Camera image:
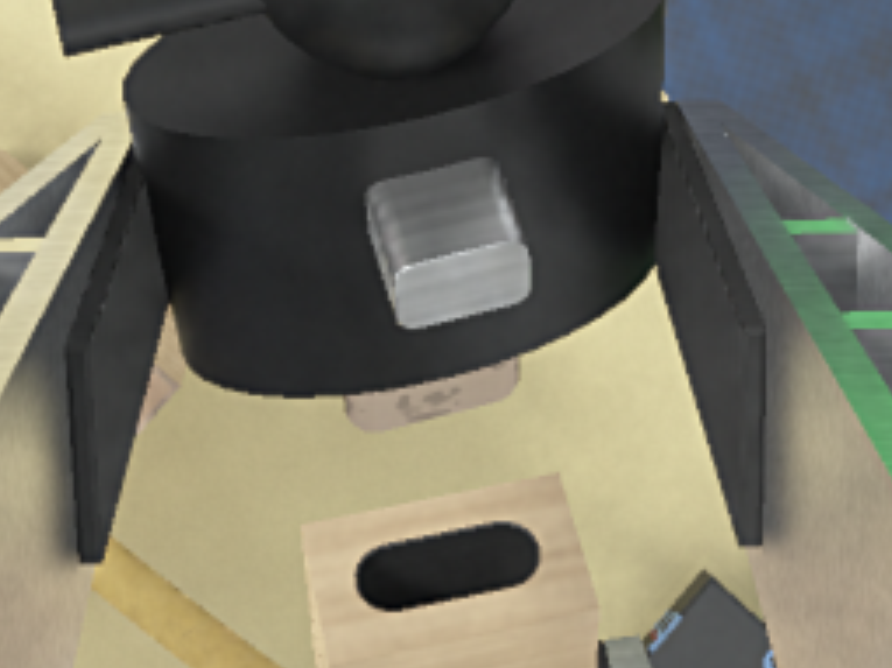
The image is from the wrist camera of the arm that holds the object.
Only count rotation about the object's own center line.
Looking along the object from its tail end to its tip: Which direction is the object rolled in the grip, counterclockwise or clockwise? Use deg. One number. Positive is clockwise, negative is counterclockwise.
-13
